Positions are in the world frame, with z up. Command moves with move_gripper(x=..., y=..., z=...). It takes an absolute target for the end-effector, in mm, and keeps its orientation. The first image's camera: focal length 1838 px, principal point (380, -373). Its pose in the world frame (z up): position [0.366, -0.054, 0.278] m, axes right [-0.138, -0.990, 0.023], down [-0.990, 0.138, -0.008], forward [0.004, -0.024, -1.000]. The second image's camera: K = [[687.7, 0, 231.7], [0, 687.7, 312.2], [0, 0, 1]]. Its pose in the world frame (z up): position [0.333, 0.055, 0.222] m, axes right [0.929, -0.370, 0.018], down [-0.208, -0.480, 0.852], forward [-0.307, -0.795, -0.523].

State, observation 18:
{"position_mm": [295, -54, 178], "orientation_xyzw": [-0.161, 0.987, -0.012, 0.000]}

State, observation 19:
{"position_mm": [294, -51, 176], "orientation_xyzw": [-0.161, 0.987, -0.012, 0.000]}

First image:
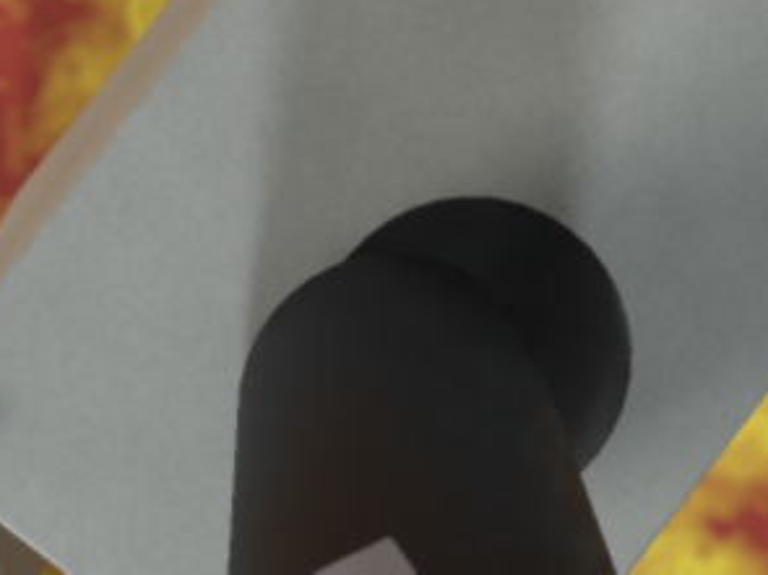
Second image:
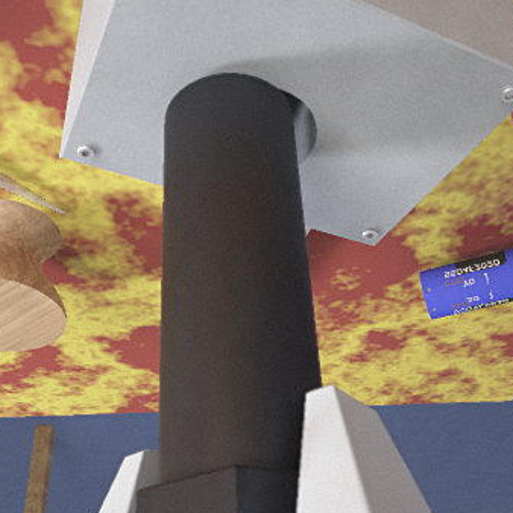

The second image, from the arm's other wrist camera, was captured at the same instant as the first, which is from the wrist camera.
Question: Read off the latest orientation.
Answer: [-0.161, 0.987, -0.012, 0.000]
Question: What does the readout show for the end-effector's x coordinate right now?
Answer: 294 mm
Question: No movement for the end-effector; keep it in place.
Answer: move_gripper(x=294, y=-51, z=176)
